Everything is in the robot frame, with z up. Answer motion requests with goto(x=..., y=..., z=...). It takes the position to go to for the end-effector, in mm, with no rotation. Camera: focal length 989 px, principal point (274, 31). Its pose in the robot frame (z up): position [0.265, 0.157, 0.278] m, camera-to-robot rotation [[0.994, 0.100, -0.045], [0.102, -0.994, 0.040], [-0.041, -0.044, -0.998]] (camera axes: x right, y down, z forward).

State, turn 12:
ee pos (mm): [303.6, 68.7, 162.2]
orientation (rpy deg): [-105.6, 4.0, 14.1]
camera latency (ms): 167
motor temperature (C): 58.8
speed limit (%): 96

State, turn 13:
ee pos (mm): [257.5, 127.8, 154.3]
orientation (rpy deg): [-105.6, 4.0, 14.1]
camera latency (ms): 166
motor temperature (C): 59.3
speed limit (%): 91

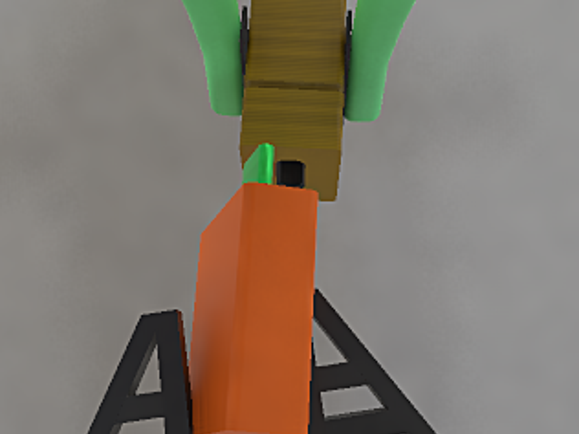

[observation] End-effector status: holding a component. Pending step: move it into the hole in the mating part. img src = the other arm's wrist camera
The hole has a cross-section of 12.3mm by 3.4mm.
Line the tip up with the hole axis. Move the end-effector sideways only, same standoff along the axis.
goto(x=261.9, y=119.5, z=136.1)
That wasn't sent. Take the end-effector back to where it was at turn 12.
goto(x=303.6, y=68.7, z=162.2)
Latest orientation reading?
[-105.6, 4.0, 14.1]
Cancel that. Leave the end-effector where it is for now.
goto(x=257.5, y=127.8, z=154.3)
